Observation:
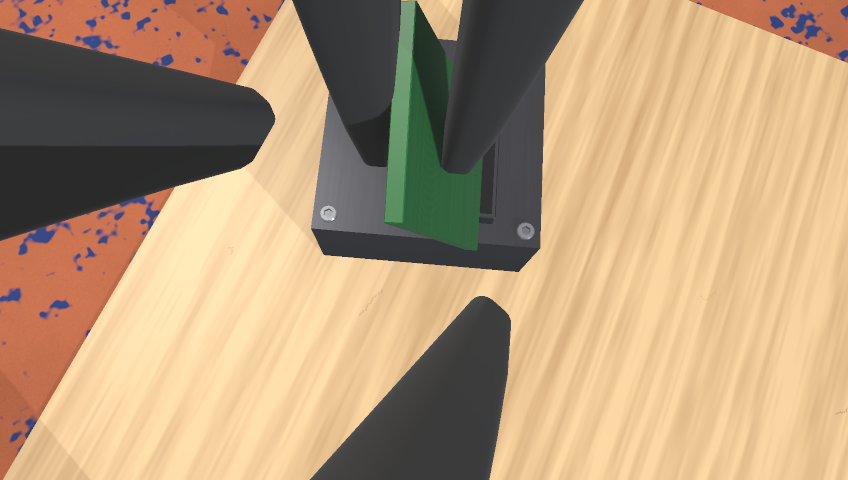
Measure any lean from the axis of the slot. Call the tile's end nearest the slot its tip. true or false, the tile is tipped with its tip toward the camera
false
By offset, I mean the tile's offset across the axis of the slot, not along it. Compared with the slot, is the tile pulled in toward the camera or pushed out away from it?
Pulled in
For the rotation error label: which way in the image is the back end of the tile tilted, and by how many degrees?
Left, 11.6°
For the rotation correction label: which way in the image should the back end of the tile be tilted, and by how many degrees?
Right, 11.6°
